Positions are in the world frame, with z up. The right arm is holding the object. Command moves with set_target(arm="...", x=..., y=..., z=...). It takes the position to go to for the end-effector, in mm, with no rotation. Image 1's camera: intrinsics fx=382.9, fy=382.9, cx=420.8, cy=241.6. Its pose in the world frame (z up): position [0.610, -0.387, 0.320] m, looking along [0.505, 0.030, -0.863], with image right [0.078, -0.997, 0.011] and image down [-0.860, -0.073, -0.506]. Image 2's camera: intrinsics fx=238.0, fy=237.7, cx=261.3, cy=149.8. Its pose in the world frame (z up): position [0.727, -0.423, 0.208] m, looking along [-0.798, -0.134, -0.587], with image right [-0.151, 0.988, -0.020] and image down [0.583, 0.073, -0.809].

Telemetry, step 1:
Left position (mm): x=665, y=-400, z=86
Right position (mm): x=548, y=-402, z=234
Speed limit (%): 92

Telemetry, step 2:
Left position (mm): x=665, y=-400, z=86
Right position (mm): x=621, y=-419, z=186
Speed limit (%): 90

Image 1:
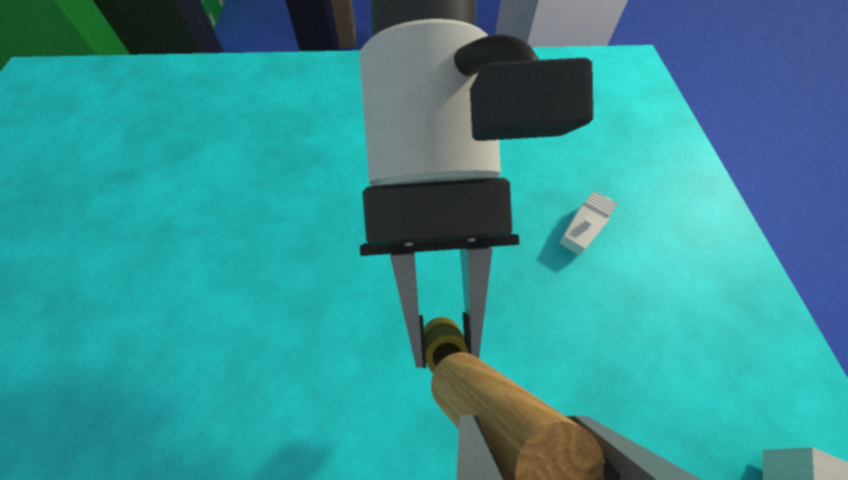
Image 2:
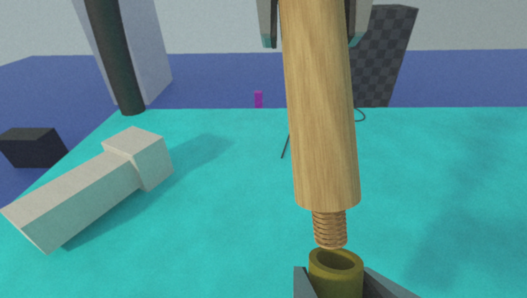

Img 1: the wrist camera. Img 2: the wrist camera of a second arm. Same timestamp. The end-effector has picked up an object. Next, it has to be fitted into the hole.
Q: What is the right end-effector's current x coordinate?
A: 621
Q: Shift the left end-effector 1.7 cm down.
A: set_target(arm="left", x=665, y=-400, z=69)
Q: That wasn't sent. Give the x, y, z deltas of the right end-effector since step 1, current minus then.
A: x=73, y=-17, z=-48
